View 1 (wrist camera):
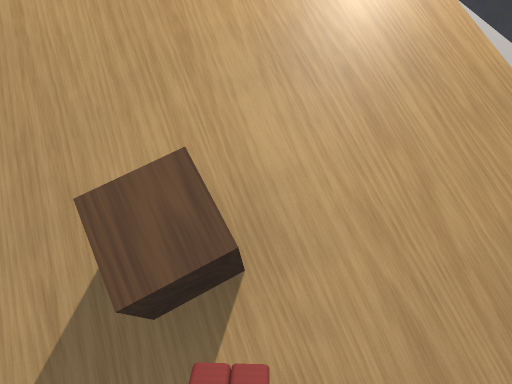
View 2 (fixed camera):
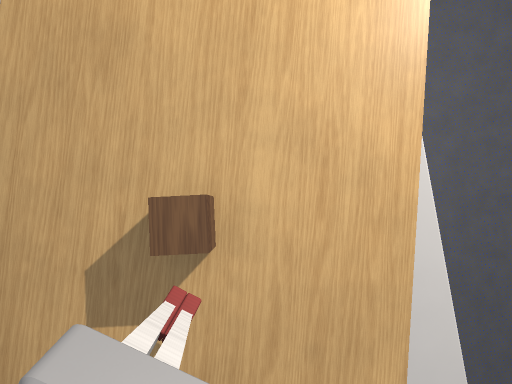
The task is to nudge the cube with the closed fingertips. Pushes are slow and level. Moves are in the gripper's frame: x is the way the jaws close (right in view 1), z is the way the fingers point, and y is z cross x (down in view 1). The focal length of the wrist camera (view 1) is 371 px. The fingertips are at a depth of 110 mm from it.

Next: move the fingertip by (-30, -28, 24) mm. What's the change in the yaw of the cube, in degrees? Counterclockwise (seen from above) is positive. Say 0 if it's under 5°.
-32
